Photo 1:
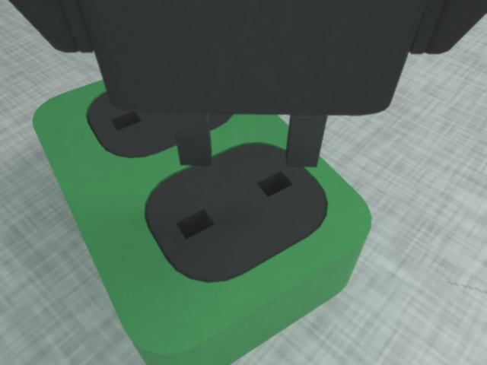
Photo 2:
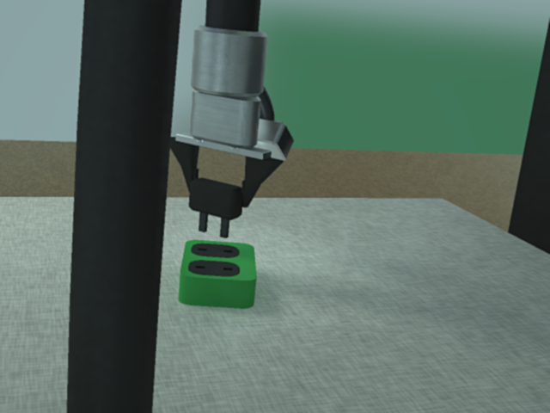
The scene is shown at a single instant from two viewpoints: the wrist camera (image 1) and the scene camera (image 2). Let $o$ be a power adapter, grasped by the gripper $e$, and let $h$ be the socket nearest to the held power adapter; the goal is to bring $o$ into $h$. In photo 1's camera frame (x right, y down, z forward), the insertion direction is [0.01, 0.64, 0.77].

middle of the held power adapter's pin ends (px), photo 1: (248, 160)
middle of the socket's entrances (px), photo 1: (236, 203)
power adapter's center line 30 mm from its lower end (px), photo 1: (250, 30)
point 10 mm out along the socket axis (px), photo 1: (235, 175)
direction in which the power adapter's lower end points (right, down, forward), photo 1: [0.00, 0.63, 0.78]
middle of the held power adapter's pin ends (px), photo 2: (213, 234)
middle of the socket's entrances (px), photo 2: (215, 250)
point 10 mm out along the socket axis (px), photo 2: (216, 239)
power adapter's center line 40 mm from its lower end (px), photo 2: (216, 188)
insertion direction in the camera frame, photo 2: [-0.10, 0.96, 0.27]
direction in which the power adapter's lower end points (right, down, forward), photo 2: [-0.10, 0.96, 0.26]
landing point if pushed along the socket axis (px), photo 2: (212, 249)
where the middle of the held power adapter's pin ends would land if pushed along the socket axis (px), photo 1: (248, 200)

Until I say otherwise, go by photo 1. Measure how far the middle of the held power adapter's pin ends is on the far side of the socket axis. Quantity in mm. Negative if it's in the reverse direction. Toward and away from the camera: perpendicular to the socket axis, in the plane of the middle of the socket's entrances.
0.7

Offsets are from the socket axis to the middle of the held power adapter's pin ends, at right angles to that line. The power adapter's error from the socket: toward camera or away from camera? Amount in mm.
Away from camera, 0.7 mm.

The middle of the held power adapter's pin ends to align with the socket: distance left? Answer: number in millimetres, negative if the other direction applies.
2.8

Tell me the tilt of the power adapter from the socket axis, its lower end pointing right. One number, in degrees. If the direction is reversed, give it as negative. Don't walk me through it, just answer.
0

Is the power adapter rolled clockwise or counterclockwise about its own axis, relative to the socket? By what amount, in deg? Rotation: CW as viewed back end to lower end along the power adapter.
clockwise, 33°

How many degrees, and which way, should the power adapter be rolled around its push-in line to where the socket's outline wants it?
33° counterclockwise.

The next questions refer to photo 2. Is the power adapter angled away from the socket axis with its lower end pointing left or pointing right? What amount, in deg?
0°

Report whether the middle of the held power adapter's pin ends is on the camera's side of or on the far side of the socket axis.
far side

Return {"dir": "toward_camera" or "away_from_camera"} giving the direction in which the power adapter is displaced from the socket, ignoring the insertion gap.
{"dir": "away_from_camera"}
